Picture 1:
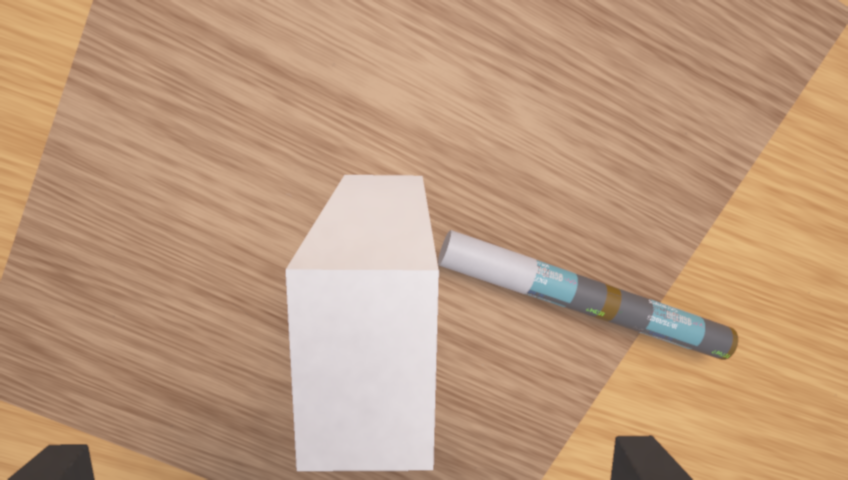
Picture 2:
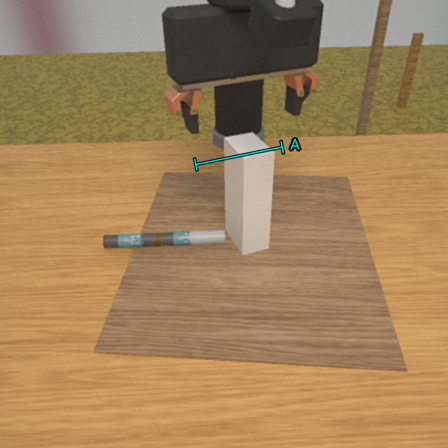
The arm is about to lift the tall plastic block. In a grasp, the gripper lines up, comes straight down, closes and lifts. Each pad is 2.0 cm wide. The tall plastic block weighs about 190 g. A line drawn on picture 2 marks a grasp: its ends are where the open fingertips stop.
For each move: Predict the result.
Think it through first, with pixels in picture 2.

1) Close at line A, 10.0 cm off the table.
Open fingertips: [195, 164] and [282, 147]
Way in: clear.
The fingers overlap it by 2.2 cm from their tips.
Width at the pads: 3.3 cm
Once gripped, the pads press on it head-on.
Weight: about 190 g
Center of mass: [247, 195], 2.2 cm horizontally from the middle of where it's gripped
The pads can hold that.
Answer: It's held firmly, and lifts cleanly.
